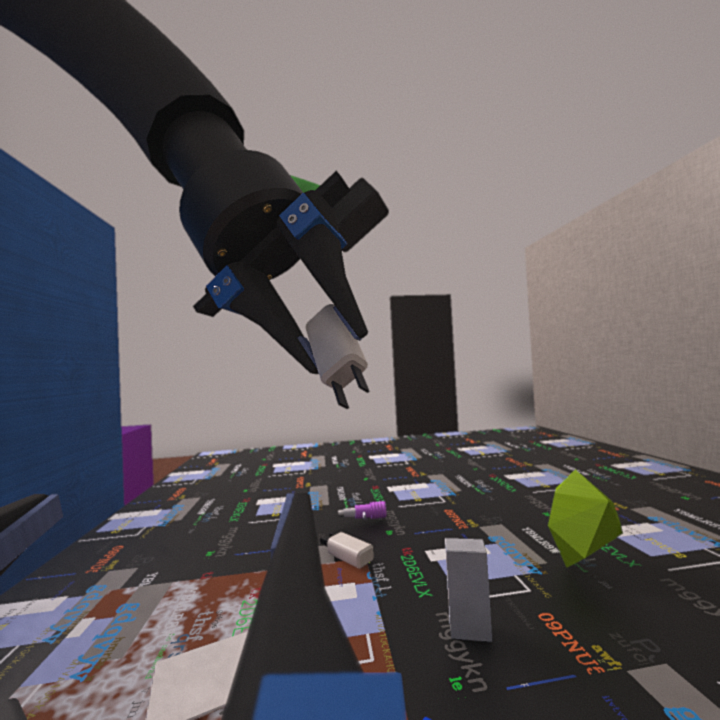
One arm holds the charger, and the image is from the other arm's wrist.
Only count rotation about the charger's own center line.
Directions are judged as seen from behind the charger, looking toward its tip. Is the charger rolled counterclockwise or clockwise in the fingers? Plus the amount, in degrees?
4 deg clockwise
